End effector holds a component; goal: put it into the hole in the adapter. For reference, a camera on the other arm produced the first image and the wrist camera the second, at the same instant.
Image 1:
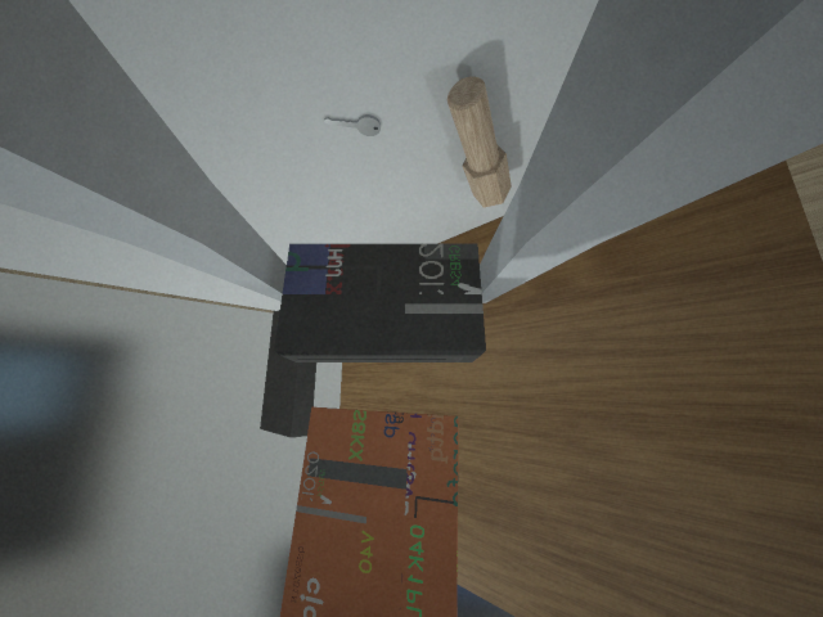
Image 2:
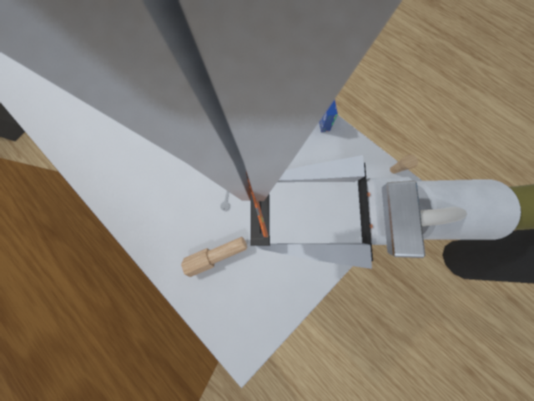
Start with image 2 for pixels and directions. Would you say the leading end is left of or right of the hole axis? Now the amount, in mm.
right, 0.2 mm
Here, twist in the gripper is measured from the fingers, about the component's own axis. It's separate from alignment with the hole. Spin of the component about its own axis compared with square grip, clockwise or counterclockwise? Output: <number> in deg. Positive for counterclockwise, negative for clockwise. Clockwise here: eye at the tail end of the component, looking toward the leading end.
+16
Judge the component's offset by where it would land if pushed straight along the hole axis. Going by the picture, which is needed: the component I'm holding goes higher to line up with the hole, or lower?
higher
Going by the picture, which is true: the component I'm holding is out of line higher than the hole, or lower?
lower
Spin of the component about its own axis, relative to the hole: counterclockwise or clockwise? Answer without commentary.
counterclockwise
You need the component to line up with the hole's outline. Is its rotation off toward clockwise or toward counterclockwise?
It's off toward counterclockwise.
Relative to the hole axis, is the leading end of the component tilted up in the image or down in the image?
down
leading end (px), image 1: (380, 411)
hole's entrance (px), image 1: (372, 359)
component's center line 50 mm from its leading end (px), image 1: (365, 590)
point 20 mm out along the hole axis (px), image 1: (369, 417)
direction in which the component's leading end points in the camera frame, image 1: [0.06, -0.95, 0.32]
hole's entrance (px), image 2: (260, 206)
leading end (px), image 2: (259, 208)
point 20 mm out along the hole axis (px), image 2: (259, 204)
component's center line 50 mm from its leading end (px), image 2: (255, 198)
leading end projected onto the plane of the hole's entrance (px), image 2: (260, 210)
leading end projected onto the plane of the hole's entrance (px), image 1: (381, 358)
